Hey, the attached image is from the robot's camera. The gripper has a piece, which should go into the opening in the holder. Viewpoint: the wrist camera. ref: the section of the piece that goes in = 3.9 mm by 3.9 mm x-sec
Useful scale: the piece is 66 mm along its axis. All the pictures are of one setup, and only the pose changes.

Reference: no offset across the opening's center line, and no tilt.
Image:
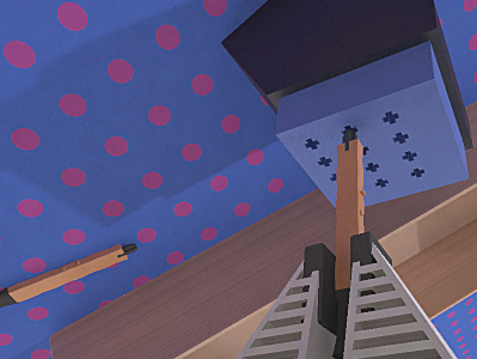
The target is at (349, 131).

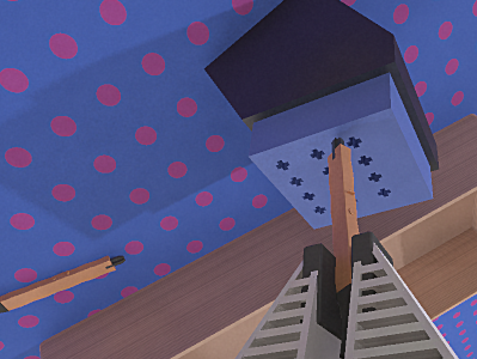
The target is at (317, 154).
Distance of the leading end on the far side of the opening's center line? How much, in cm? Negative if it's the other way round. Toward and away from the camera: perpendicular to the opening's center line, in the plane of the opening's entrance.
-0.78
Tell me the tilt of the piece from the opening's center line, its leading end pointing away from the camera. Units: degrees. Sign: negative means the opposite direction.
+2.7
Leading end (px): (337, 140)

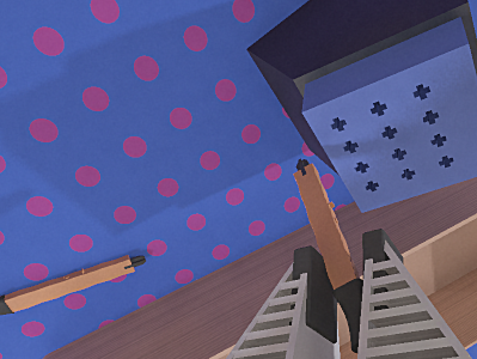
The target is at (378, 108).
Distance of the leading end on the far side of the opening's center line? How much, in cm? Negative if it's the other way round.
+1.72
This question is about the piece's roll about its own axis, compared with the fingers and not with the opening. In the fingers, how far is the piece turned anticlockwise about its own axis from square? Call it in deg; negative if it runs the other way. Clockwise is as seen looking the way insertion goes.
-0.8
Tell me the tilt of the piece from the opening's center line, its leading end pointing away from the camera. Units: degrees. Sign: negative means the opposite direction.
+3.0
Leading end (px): (301, 161)

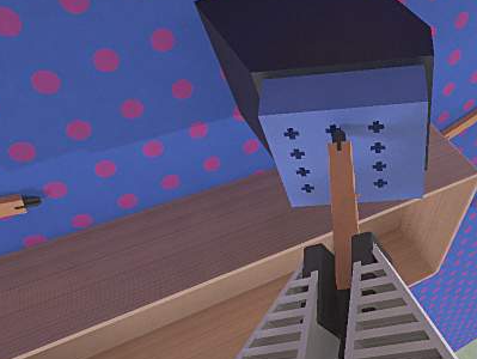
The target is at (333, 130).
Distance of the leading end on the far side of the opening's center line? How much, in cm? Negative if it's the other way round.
-0.07
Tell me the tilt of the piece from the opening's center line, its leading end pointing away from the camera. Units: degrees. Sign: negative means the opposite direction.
-0.1
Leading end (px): (338, 132)

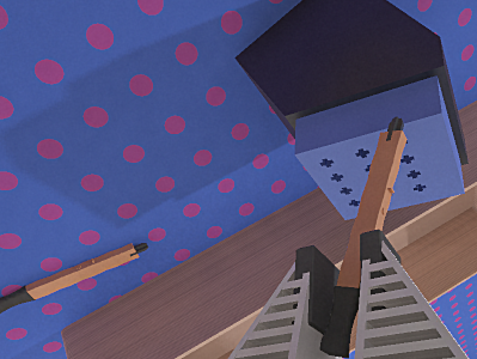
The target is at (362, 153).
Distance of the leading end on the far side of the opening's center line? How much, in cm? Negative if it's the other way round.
-1.92
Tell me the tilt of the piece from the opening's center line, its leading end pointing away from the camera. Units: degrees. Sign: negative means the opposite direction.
-3.2
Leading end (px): (398, 119)

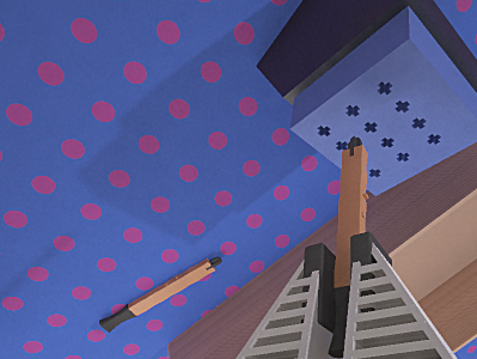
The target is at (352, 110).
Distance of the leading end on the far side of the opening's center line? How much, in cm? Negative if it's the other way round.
-0.01
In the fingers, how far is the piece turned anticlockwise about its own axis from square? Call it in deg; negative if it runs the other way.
0.0
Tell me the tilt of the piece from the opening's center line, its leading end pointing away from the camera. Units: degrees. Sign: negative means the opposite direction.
+1.4
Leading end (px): (355, 139)

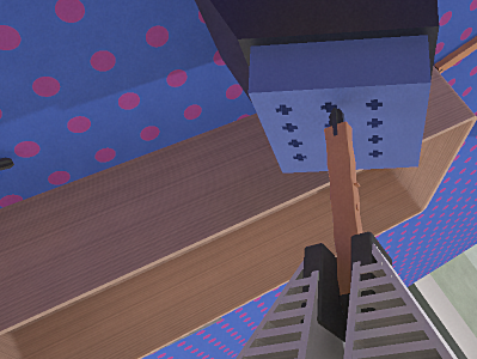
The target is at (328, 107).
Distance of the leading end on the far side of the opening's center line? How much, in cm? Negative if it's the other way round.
-0.15
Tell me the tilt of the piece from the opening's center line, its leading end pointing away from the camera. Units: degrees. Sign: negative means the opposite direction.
-1.1
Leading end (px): (336, 110)

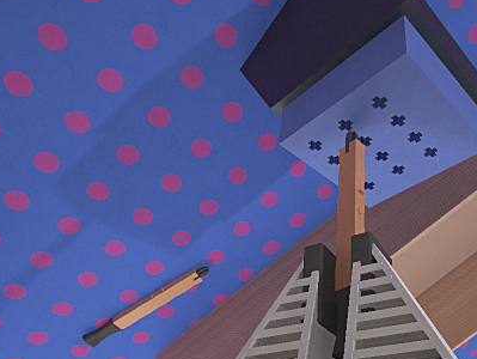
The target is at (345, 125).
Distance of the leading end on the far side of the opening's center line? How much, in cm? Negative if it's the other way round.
+0.12
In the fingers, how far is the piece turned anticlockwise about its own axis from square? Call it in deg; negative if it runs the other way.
+17.8
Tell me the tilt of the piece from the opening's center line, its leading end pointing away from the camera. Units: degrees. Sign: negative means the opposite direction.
+0.6
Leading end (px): (352, 133)
